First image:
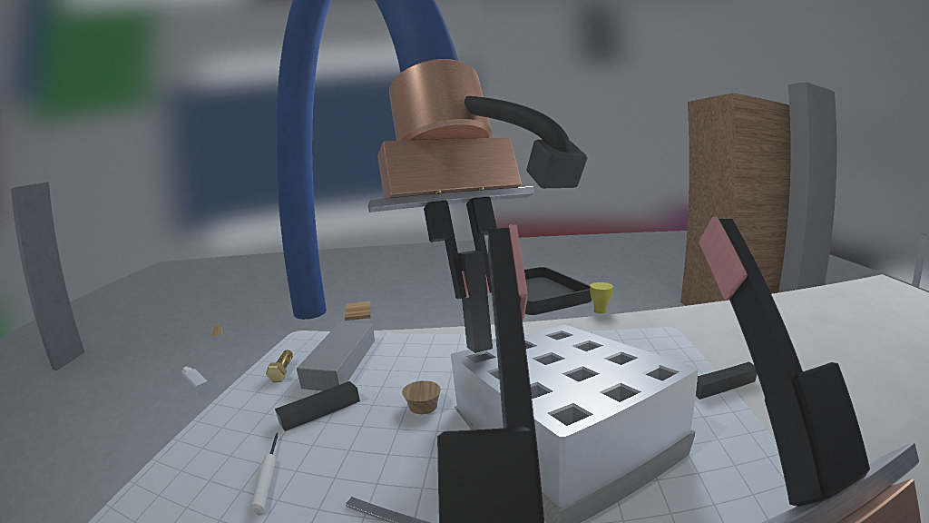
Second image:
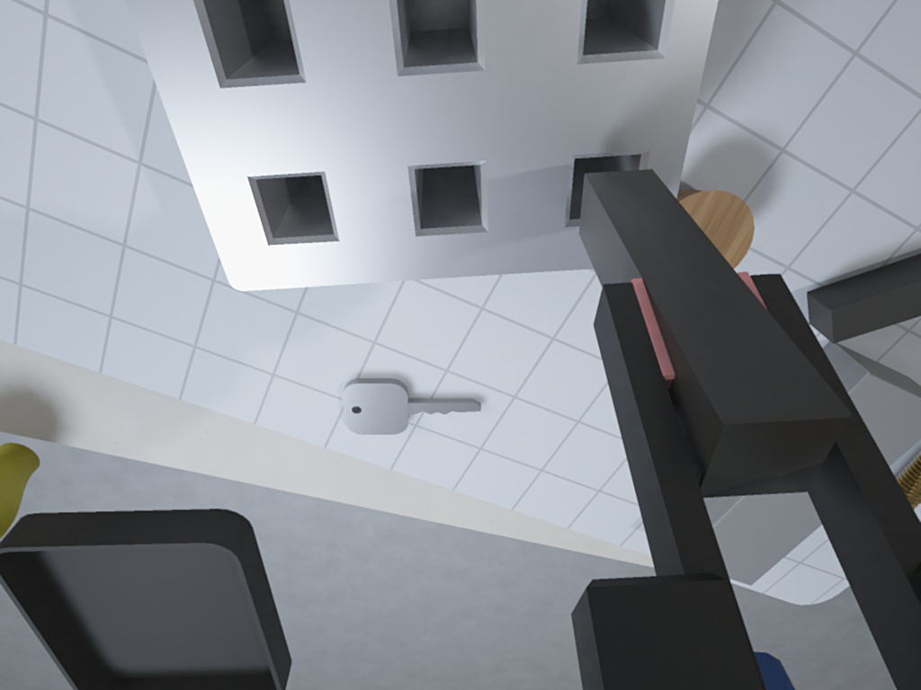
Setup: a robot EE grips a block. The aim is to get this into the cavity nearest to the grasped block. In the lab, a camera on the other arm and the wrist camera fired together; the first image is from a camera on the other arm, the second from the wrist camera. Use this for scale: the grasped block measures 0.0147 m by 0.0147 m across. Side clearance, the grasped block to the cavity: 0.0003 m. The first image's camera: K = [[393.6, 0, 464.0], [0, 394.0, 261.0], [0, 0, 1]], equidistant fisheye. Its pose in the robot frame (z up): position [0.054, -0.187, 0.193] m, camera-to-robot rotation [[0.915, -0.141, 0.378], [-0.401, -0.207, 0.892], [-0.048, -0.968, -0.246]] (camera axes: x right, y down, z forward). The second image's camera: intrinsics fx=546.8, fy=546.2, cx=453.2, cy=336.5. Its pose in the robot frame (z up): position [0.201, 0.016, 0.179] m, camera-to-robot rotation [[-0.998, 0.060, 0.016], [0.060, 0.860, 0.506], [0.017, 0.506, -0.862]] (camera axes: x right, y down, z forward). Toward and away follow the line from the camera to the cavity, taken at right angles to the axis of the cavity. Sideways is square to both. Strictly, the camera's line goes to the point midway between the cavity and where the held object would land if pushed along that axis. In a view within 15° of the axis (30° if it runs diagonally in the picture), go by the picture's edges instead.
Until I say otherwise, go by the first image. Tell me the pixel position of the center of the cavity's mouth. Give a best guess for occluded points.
(480, 356)
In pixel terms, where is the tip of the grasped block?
(479, 348)
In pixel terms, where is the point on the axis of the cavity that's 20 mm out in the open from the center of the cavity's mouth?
(478, 331)
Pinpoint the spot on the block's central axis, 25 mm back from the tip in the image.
(476, 316)
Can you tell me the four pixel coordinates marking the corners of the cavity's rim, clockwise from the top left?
(467, 356), (485, 351), (494, 357), (475, 362)
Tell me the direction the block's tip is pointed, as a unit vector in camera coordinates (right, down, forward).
[0.10, 0.99, 0.12]
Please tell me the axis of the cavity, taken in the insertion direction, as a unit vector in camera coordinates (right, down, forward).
[0.10, 0.99, 0.12]
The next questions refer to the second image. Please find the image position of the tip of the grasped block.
(613, 202)
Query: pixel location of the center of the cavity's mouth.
(605, 190)
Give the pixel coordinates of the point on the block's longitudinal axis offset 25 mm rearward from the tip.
(647, 258)
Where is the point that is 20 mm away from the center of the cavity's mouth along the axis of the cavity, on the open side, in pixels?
(628, 230)
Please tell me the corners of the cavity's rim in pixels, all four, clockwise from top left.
(575, 160), (643, 156), (633, 218), (570, 222)
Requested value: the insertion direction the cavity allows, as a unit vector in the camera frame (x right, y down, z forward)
[-0.03, -0.62, 0.78]
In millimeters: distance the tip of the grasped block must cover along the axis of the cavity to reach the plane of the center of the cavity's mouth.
6.9 mm
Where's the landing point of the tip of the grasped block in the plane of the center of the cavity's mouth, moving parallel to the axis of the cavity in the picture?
(606, 189)
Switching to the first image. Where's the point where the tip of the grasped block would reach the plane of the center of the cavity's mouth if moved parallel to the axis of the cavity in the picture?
(480, 356)
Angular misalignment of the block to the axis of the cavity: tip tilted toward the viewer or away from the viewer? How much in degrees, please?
0°
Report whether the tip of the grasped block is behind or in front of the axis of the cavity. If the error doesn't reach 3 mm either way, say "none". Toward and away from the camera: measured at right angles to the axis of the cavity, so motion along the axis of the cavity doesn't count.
none
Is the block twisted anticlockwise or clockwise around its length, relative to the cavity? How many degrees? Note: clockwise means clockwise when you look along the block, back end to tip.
0°
